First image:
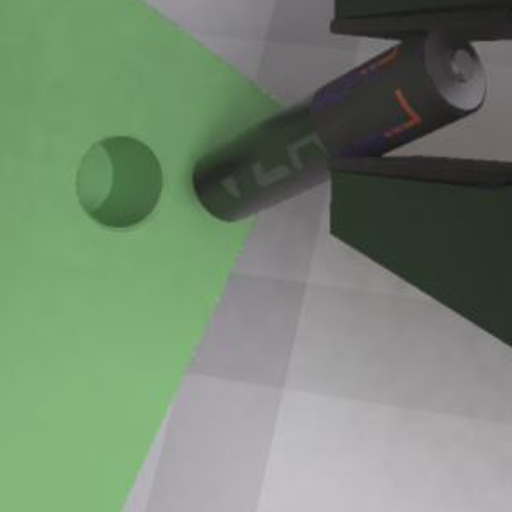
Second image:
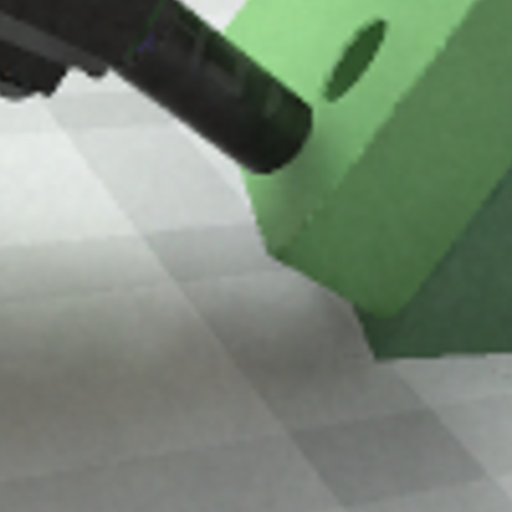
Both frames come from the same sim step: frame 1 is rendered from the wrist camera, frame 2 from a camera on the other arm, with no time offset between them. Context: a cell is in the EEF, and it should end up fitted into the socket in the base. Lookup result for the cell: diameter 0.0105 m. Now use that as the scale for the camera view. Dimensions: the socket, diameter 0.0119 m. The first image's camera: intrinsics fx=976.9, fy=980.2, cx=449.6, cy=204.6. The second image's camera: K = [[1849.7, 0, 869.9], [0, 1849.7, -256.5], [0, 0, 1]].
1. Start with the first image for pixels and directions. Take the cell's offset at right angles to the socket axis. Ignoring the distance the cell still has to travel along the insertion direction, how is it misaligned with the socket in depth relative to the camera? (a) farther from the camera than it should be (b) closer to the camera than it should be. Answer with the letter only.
a
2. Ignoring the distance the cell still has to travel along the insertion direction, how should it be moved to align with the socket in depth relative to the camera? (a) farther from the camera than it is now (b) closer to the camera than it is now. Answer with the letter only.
b
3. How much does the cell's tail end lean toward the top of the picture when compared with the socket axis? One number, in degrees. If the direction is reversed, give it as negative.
20.7
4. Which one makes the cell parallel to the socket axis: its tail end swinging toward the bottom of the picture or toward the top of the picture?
down
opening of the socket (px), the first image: [124, 182]
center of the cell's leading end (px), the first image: [224, 186]
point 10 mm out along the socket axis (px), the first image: [165, 187]
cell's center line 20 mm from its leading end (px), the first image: [316, 139]
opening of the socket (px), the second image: [353, 58]
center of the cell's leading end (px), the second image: [278, 137]
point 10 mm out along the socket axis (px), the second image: [288, 16]
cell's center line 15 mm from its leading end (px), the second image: [198, 75]
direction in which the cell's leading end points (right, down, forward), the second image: [0.41, 0.62, 0.66]
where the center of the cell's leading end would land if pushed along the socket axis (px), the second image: [301, 151]
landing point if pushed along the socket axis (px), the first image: [210, 184]
